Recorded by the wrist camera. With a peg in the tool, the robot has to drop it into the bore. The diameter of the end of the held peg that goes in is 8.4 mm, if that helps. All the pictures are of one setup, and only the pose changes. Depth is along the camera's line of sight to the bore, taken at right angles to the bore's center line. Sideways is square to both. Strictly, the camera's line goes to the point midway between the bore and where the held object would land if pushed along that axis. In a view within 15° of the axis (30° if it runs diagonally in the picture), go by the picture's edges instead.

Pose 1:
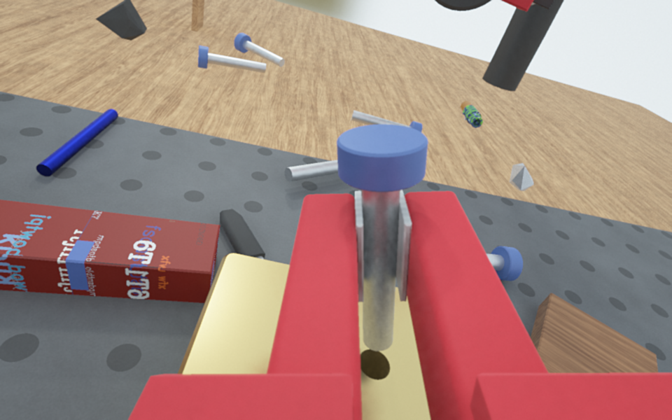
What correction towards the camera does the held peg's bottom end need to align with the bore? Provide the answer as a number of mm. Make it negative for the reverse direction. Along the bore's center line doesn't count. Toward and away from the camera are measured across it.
2.3

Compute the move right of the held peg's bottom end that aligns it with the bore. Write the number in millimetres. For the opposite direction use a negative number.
2.6
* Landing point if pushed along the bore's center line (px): [369, 353]

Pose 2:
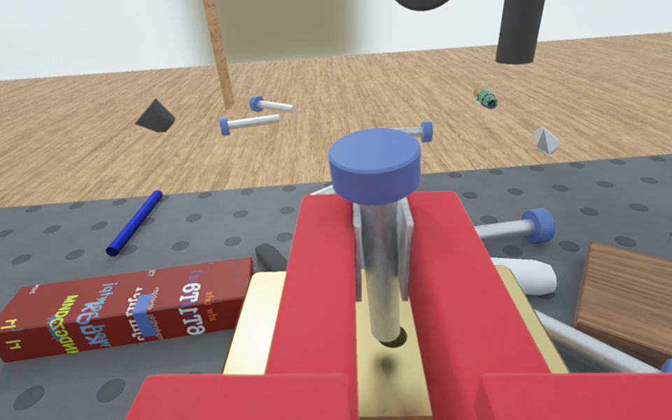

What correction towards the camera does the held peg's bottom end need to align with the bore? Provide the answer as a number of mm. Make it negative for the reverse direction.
-4.5

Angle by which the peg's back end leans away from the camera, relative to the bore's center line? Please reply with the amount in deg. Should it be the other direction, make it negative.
-5

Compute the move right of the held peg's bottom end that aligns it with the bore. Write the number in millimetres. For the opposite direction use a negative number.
1.9
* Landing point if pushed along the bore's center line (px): [385, 346]

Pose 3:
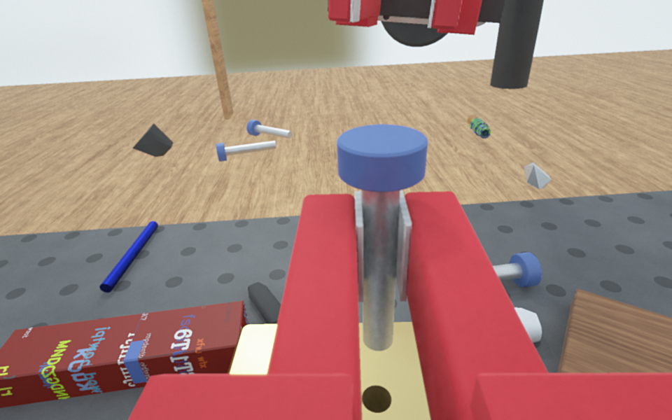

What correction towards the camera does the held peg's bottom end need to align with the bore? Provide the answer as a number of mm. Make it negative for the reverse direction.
0.0

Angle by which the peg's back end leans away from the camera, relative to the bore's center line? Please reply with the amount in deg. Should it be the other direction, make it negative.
0

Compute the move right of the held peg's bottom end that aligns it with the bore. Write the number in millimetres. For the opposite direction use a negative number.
0.0
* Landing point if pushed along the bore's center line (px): [376, 398]

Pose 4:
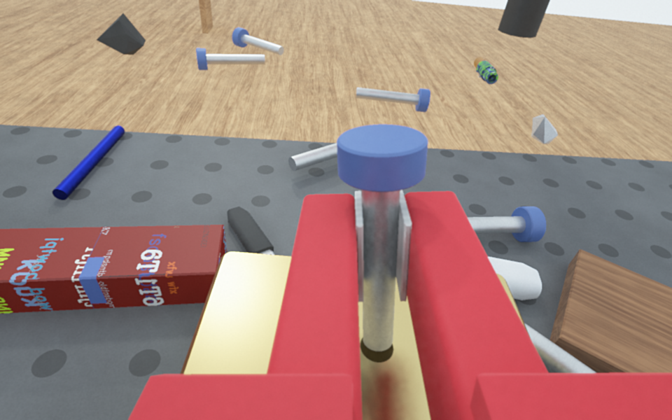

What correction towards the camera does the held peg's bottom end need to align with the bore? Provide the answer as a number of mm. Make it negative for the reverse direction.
1.5

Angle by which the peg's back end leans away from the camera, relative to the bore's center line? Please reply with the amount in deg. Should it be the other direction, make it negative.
6
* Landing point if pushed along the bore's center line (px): [377, 341]

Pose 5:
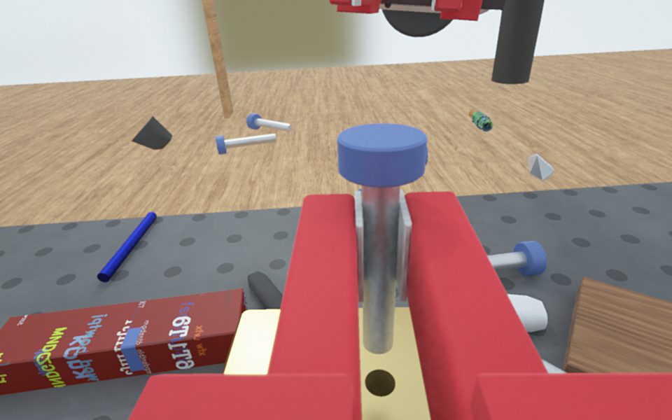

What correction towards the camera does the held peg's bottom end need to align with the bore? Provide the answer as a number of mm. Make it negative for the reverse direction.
-1.9

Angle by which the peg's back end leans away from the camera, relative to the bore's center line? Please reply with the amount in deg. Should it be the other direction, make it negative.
2

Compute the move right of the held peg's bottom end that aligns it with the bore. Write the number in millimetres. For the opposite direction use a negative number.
0.9
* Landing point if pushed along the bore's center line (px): [377, 387]

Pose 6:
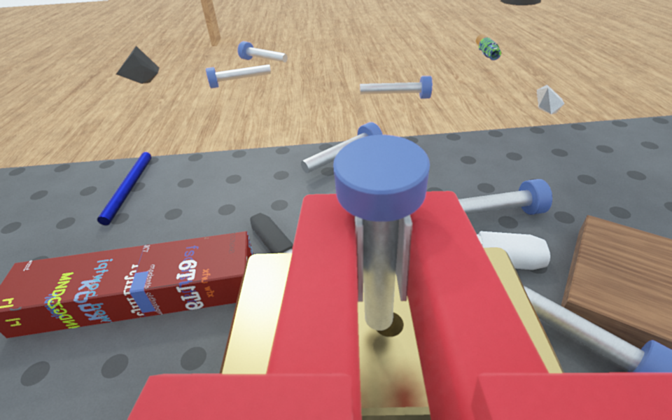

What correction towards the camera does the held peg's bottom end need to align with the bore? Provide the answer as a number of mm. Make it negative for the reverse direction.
-2.6

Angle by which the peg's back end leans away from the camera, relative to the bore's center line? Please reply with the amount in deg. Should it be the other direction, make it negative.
-5

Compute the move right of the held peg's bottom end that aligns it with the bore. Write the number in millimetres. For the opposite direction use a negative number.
3.2
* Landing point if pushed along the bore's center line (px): [378, 329]

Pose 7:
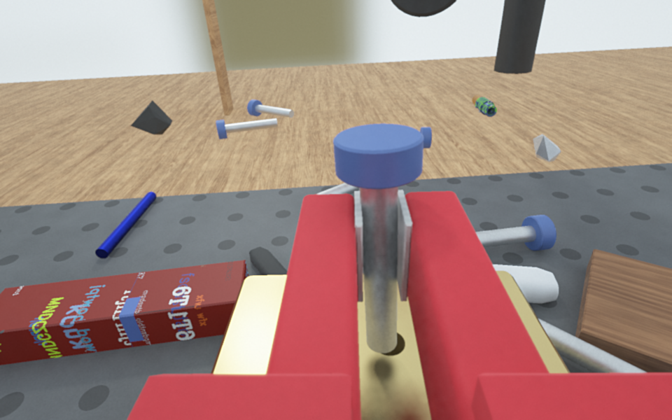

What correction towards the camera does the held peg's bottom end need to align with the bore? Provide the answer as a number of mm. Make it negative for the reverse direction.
-4.5

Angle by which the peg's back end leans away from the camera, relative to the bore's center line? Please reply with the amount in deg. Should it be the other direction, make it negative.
2

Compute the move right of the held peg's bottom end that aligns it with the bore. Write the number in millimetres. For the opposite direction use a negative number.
2.1
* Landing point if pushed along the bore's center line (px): [381, 354]

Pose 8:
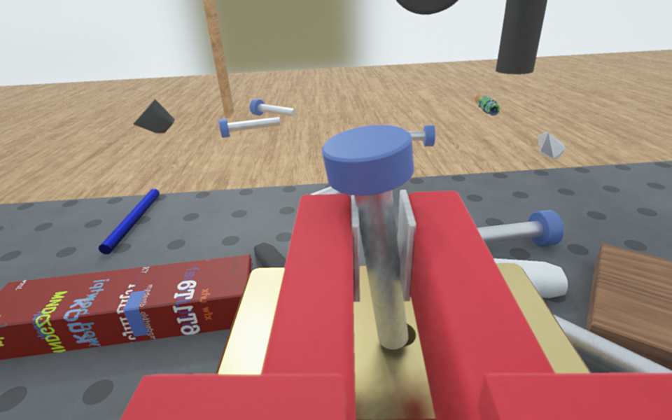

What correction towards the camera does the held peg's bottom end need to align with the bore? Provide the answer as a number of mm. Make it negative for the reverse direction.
-3.2

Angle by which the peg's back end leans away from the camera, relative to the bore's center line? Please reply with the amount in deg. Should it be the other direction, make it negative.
-2

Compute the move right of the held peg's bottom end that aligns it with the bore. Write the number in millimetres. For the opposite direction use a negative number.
1.8
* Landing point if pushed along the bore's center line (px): [392, 341]
